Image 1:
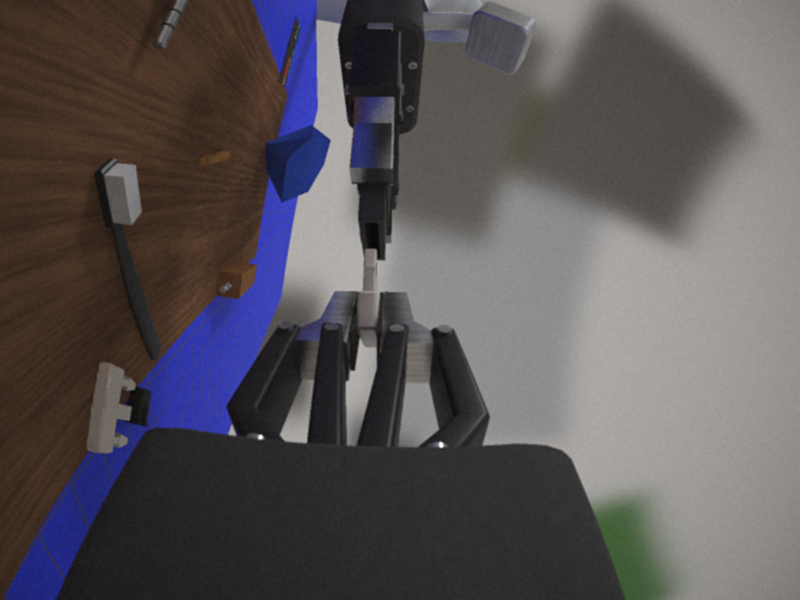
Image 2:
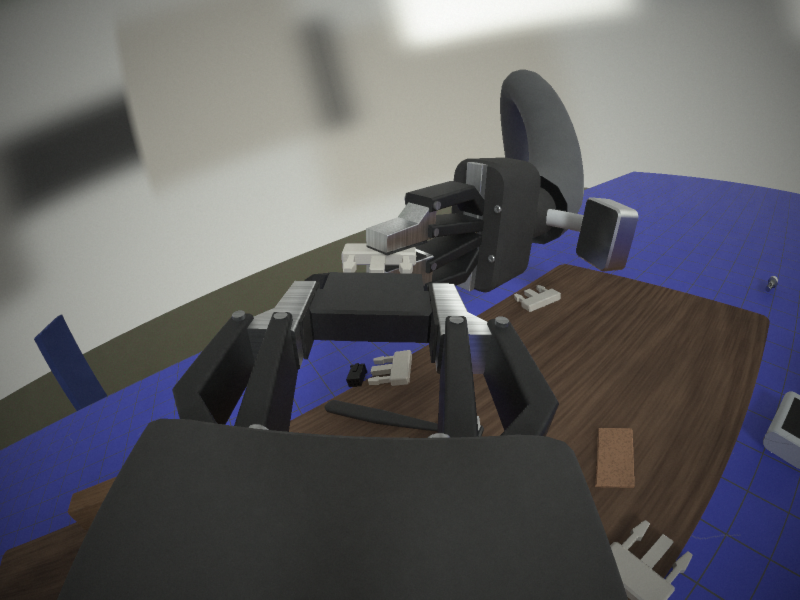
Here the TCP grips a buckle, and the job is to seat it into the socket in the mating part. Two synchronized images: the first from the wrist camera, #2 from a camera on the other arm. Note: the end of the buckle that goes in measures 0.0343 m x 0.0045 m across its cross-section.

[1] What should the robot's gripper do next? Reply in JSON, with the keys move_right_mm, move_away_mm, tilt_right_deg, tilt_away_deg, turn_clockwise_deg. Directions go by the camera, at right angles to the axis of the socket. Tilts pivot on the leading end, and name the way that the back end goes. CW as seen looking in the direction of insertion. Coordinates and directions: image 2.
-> {"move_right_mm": 0.0, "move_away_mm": 0.0, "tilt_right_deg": 0, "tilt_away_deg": 0, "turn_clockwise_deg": 0}
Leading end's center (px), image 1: [372, 264]
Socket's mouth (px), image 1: [373, 242]
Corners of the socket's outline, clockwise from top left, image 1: [364, 222], [378, 222], [380, 258], [368, 258]
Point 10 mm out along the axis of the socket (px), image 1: [372, 264]
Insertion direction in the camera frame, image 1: [0.01, -0.96, 0.29]
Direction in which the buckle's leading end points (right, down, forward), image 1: [0.01, -0.96, 0.29]
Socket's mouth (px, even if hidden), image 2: [375, 283]
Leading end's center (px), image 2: [376, 273]
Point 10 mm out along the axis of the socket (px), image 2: [376, 273]
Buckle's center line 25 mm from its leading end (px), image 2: [379, 254]
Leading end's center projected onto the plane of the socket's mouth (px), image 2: [375, 283]
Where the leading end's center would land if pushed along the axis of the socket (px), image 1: [373, 242]

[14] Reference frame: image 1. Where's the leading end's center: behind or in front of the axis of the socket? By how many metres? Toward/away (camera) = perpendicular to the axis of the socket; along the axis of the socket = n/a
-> 0.000 m

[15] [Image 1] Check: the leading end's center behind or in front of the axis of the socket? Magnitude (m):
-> 0.000 m
